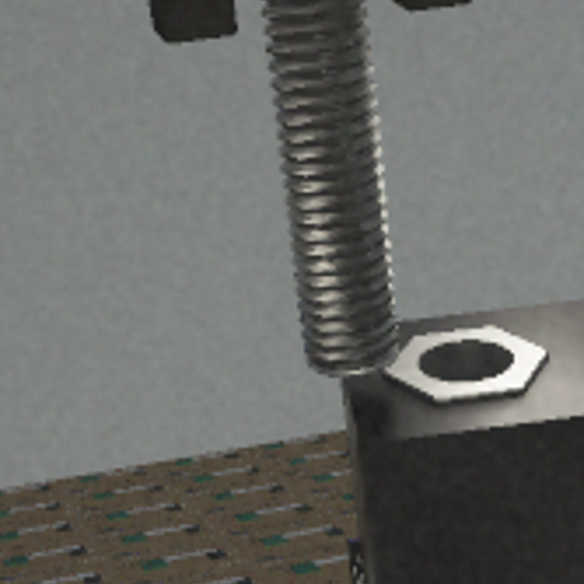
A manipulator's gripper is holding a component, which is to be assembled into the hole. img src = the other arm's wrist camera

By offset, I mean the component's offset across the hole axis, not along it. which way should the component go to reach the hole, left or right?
right
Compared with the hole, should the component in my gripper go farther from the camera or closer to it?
It should go farther from the camera.
